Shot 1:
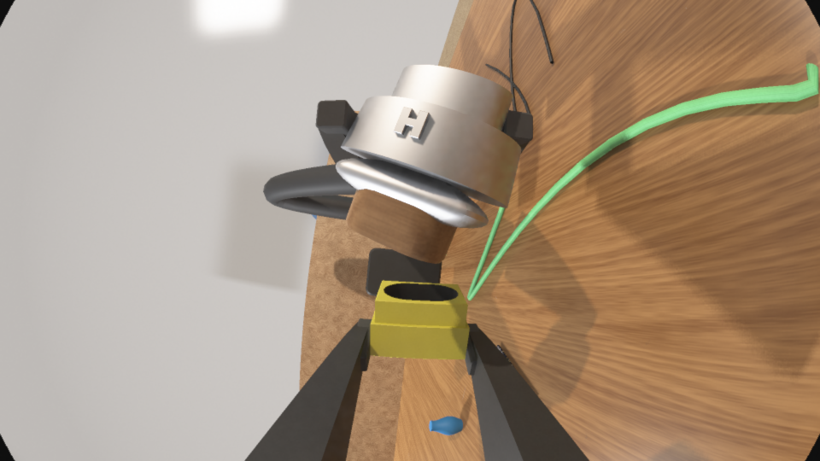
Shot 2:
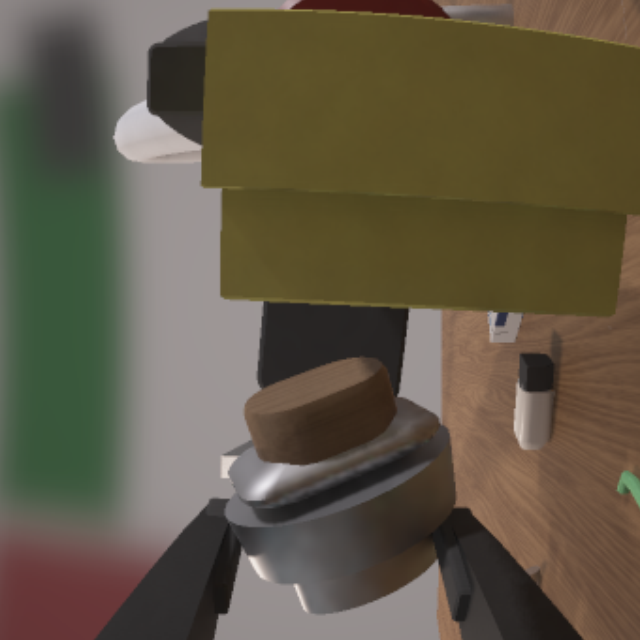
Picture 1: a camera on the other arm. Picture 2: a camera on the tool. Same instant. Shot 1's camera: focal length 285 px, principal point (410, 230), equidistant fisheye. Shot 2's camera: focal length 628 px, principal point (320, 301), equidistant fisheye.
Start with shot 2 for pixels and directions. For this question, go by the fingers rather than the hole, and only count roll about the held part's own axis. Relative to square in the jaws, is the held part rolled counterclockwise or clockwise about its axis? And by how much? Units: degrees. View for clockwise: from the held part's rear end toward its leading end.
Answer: clockwise, 20 degrees
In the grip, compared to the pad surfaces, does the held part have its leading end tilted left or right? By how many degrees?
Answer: left, 18 degrees
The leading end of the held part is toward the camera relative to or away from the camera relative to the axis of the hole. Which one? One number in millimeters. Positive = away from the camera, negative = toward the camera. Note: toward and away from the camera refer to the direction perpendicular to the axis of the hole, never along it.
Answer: 42
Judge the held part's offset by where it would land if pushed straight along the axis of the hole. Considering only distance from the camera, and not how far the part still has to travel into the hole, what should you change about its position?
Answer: Move it closer to the camera
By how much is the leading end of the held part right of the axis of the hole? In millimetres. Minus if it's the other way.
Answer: -12
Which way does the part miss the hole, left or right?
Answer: left
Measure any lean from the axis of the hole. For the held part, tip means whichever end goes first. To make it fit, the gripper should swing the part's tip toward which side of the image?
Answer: Right
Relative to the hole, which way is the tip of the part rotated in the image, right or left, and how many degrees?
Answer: Left, 18 degrees
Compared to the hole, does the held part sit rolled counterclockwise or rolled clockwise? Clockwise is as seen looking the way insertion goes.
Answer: clockwise
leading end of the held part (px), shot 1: (392, 242)
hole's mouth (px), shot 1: (421, 291)
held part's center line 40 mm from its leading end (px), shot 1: (447, 100)
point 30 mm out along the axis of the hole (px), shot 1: (425, 221)
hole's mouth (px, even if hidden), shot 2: (409, 281)
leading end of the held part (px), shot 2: (313, 383)
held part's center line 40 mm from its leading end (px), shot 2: (365, 556)
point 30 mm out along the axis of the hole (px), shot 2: (386, 523)
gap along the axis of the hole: 28 mm
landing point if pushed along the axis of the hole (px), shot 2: (320, 231)
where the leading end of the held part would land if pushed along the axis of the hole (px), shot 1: (389, 338)
